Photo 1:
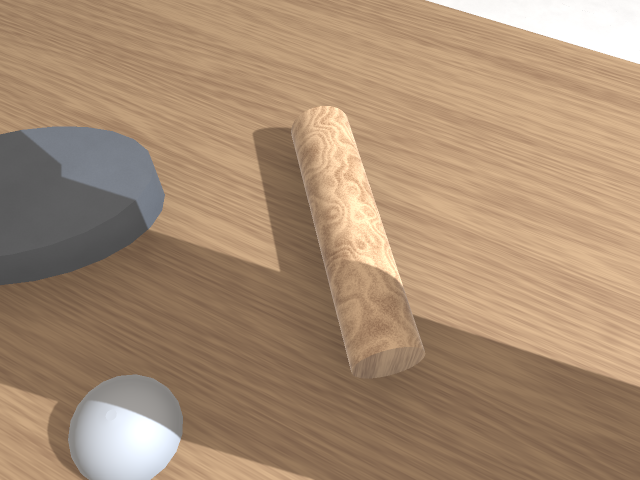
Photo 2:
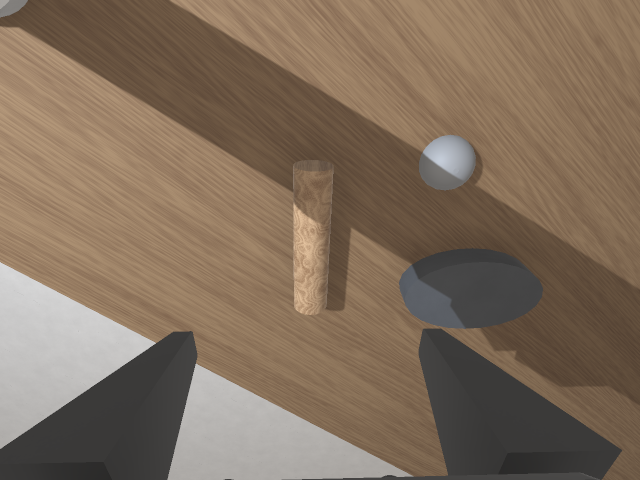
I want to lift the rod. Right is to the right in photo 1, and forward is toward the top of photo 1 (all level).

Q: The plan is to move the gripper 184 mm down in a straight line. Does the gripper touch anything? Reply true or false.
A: false
